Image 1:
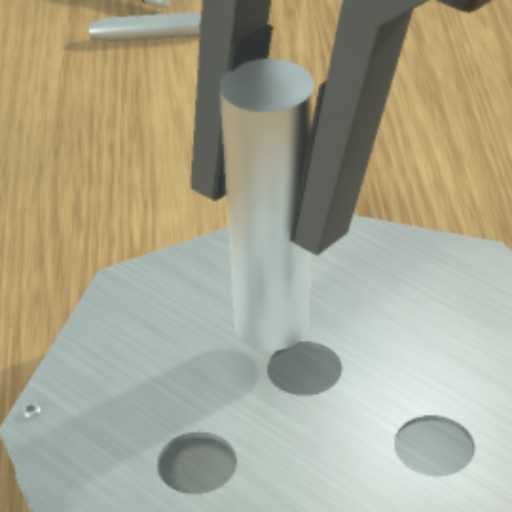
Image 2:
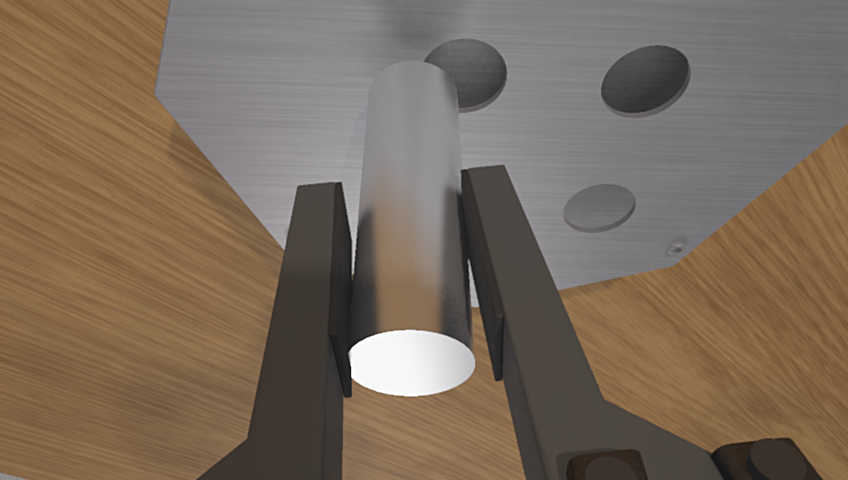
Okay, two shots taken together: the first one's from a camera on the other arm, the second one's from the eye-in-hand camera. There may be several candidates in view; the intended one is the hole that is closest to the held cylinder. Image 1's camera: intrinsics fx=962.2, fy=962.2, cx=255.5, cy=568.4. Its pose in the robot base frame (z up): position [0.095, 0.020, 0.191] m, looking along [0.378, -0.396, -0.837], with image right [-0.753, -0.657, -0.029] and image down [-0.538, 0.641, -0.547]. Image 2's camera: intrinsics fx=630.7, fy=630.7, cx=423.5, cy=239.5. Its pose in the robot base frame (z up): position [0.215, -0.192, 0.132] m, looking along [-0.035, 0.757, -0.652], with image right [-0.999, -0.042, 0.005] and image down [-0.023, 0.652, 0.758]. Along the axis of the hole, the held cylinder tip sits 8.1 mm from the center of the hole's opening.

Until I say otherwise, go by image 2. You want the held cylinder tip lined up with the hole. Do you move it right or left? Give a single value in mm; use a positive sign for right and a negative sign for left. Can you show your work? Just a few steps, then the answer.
Tip at [412, 99], hole at [463, 77]
Gap along the axis ≈ 8.1 mm
Pushed straight in, it lands at [413, 75]
Its miss has a component of 49.9 px left
Scale that way ≈ 4.76 px/mm
Offset = 49.9 / 4.76 = 10.5 mm
=> 10.5
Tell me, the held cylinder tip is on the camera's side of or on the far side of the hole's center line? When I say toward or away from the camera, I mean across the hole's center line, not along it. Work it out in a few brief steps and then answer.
Image 2: tip at [412, 99], hole at [463, 77]
Image 1: tip at [271, 324], hole at [304, 368]
Let g be the gap along the axis, d the offset away from image 2's camera, and s the offset to the right in image 2
s ≈ -10.5 mm
In image 2 it looks 3.3 mm out along the axis: 0.57 g + 0.82 d + 0.05 s = 3.3
In image 1 it looks 10.4 mm out along the axis: 0.71 g - 0.59 d - 0.39 s = 10.4
Solving: g = 8.1 mm, d = -1.0 mm
=> camera's side
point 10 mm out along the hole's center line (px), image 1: [305, 337]
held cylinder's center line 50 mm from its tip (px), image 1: [267, 134]
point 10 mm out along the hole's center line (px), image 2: [465, 107]
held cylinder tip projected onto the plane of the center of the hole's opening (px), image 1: [272, 348]
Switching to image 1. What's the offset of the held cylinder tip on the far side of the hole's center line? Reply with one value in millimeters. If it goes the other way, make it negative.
6.8
